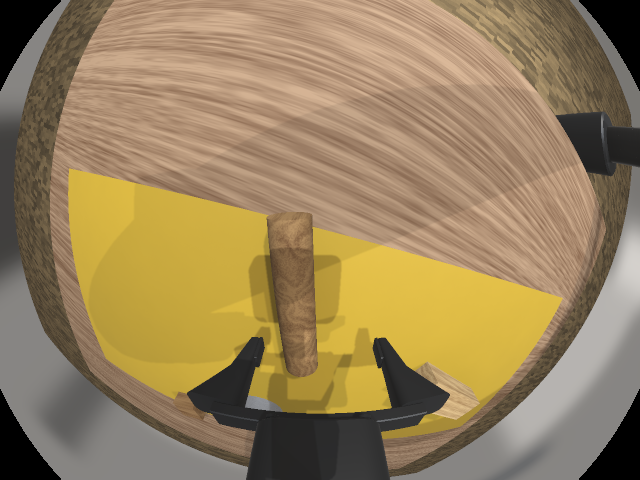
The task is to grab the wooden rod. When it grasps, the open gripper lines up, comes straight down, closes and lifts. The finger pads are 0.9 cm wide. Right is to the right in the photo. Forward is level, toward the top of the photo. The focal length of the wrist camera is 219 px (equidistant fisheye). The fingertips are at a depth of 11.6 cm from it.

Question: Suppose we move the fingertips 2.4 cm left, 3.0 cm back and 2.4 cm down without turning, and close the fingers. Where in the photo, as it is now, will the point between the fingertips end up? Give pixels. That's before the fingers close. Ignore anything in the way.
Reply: [286, 349]

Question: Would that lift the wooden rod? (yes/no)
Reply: yes
